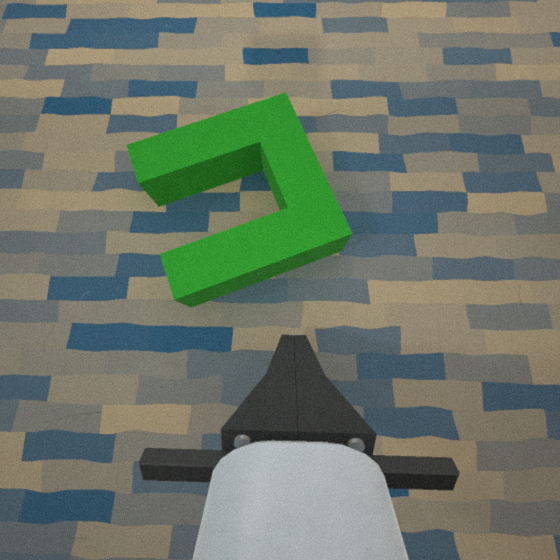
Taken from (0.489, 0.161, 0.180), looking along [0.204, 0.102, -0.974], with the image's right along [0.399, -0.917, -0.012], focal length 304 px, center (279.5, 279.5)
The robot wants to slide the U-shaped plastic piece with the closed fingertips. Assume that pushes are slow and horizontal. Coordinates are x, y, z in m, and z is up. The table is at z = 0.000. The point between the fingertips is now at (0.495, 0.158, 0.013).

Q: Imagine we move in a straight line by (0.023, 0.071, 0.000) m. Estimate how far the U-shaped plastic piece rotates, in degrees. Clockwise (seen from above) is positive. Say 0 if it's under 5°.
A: 22

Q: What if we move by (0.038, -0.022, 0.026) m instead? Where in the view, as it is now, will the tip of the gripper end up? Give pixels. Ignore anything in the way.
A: (369, 284)

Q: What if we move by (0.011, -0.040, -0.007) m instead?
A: (368, 354)

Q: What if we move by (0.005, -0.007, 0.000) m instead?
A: (309, 338)

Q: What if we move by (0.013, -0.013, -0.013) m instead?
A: (322, 331)
